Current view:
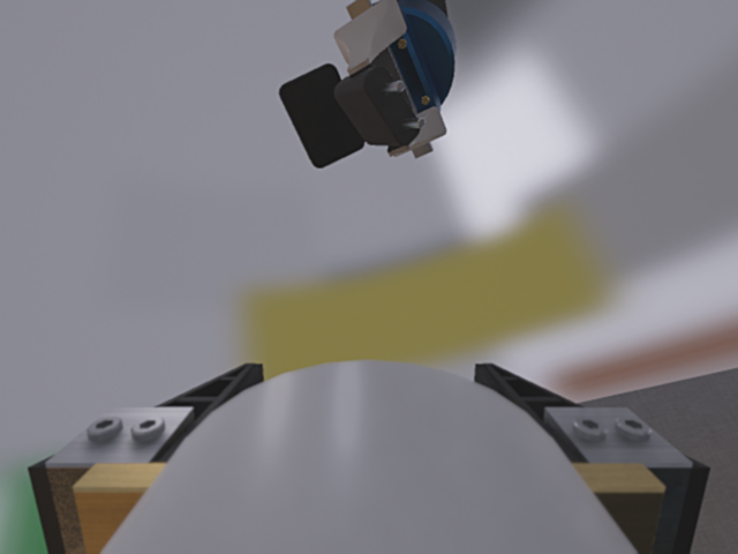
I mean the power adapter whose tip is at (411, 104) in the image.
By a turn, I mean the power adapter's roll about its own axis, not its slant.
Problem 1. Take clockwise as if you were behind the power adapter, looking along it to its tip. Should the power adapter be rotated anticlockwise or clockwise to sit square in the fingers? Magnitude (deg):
Anticlockwise, 8.4°
